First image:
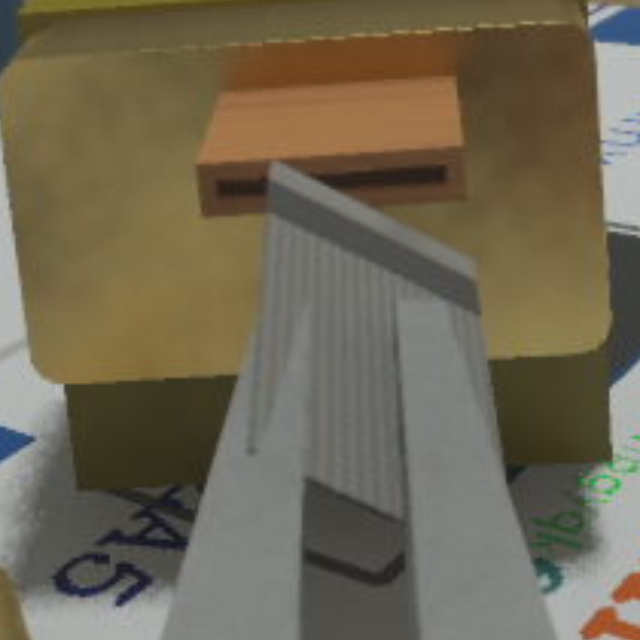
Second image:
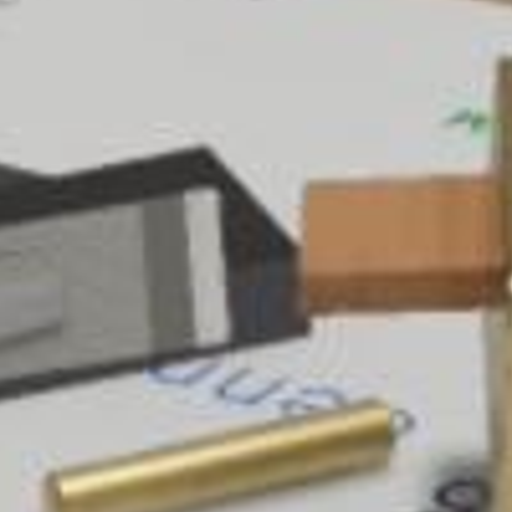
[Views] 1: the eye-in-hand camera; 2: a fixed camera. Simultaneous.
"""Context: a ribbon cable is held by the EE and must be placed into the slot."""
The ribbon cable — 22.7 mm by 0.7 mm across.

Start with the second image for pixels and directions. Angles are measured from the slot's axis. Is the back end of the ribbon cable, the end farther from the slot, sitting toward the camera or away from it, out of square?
Away from it
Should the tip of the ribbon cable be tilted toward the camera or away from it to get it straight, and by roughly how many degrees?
Away from the camera, 2°
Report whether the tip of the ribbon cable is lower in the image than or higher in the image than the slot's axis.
Lower
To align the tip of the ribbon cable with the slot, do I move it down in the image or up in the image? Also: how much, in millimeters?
Up, 1.8 mm
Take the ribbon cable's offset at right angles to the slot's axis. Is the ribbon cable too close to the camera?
Yes.
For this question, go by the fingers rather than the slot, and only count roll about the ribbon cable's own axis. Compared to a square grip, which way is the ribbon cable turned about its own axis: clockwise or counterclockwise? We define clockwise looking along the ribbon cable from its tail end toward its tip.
Clockwise
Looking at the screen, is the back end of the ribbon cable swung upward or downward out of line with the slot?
downward
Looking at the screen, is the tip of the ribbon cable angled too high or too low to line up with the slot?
Too high
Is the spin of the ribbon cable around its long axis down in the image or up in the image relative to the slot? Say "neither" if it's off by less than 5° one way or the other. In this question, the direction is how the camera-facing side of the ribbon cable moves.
Down
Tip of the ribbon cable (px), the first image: (372, 212)
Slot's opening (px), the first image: (331, 182)
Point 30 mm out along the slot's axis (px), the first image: (317, 304)
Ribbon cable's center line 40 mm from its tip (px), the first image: (383, 474)
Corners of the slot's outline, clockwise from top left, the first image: (216, 181), (444, 165), (446, 183), (218, 198)
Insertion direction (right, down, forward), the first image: [0.04, -0.21, 0.98]
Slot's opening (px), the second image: (299, 247)
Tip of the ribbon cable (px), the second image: (222, 264)
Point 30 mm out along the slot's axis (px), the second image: (70, 257)
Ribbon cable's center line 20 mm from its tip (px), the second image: (71, 291)
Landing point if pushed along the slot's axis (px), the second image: (299, 261)
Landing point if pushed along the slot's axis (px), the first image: (373, 177)
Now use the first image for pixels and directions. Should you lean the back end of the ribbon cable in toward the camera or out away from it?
toward
